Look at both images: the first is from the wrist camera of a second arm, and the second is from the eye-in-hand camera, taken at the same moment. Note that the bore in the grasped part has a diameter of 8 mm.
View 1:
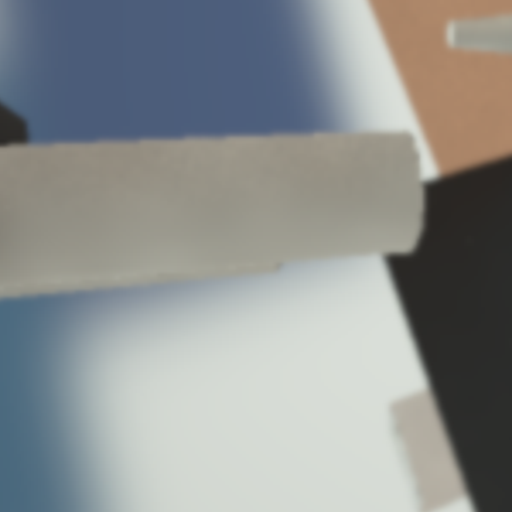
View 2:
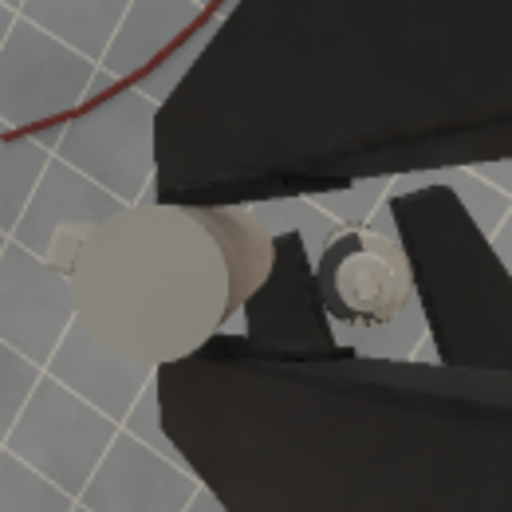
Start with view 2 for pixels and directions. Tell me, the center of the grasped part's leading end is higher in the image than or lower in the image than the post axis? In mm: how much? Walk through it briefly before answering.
Leading end at (226, 254), post at (367, 289)
Gap along the axis ≈ 1.4 mm
Pushed straight on, it lands at (228, 253)
Its miss has a component of 34.6 px up in the image
Scale that way ≈ 9.14 px/mm
Offset = 34.6 / 9.14 = 3.8 mm
Answer: 3.8 mm higher
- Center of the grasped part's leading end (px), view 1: (411, 190)
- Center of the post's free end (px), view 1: (450, 34)
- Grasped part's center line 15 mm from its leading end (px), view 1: (220, 202)
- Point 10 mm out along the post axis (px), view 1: (316, 34)
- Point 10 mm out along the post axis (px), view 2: (370, 296)
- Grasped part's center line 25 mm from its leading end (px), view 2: (198, 265)
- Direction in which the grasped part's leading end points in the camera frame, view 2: [0.13, -0.06, 0.99]
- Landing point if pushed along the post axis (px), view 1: (427, 189)

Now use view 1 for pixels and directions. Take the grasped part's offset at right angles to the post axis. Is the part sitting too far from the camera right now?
Yes

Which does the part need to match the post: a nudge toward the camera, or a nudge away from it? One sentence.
It needs a nudge toward the camera.
